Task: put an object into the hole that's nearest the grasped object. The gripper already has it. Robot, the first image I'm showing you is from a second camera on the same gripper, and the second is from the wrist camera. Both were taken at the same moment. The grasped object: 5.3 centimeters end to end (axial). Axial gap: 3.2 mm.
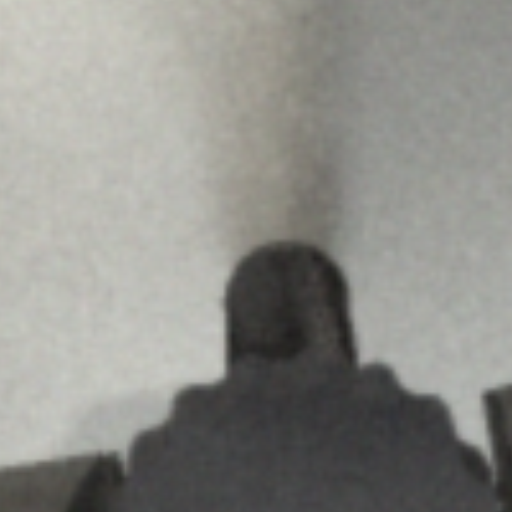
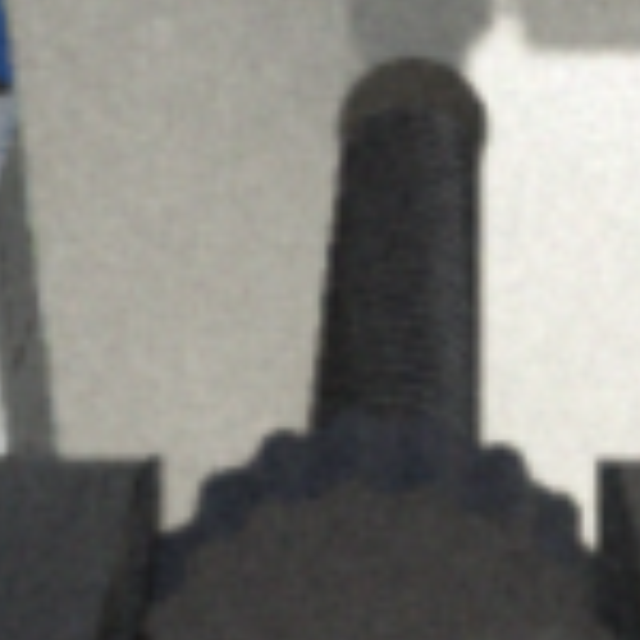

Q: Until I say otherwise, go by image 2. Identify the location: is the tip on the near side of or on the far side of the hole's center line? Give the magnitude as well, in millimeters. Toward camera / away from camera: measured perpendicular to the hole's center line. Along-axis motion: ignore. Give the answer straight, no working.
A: 0.9 mm to the far side
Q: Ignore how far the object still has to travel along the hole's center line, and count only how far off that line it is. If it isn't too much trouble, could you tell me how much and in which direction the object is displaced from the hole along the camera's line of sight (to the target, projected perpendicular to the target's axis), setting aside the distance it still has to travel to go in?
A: 0.9 mm away from the camera
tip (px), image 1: (287, 301)
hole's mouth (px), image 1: (287, 302)
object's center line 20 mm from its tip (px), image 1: (293, 386)
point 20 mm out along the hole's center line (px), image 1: (293, 386)
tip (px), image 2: (410, 168)
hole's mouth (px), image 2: (413, 129)
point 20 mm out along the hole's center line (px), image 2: (403, 285)
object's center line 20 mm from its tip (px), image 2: (400, 330)
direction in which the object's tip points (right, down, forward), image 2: [0.03, -0.29, 0.96]
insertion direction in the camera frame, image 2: [0.03, -0.29, 0.96]
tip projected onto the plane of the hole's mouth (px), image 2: (411, 145)
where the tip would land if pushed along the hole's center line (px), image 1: (286, 289)
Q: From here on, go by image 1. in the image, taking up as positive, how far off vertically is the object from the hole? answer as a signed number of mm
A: +0.9 mm
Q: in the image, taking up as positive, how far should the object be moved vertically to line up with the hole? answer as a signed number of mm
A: -0.9 mm
